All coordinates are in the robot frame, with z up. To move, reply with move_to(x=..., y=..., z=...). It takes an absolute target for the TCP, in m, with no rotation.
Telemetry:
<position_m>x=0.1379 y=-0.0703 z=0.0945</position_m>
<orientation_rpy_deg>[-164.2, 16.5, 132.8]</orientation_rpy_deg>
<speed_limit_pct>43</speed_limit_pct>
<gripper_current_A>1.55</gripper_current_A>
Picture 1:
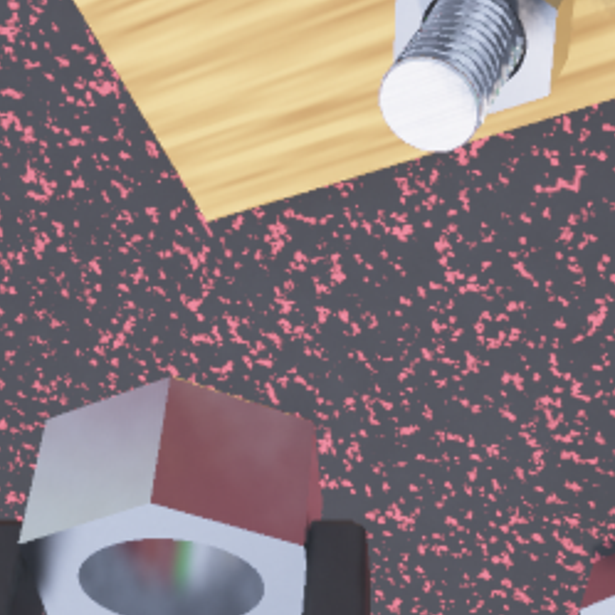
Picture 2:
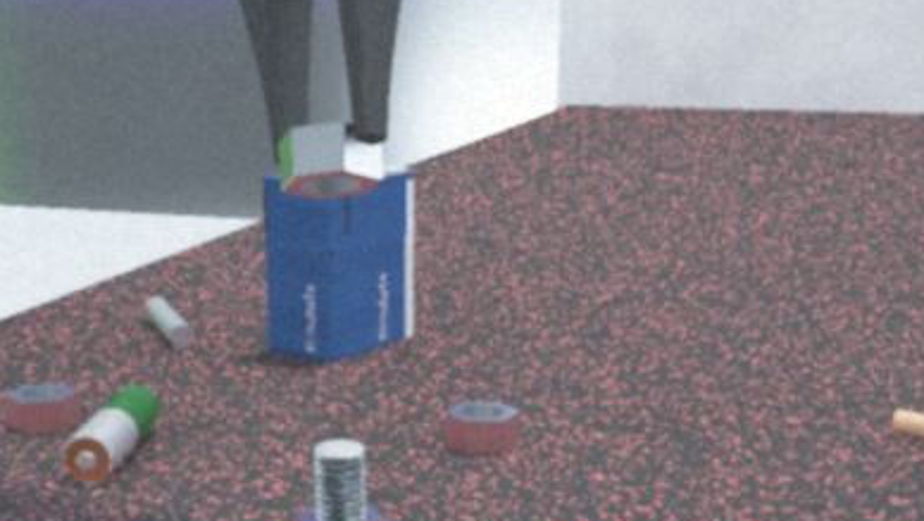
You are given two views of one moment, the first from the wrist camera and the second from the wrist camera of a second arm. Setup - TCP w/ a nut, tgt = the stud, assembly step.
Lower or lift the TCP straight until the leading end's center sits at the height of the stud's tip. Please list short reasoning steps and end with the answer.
Now at x=0.1379 y=-0.0703 z=0.0945
Move by x=0.0000 y=0.0000 z=-0.0586
x: 0.1379 + 0.0000 = 0.1379
y: -0.0703 + 0.0000 = -0.0703
z: 0.0945 - 0.0586 = 0.0359
So: move_to(x=0.1379, y=-0.0703, z=0.0359)
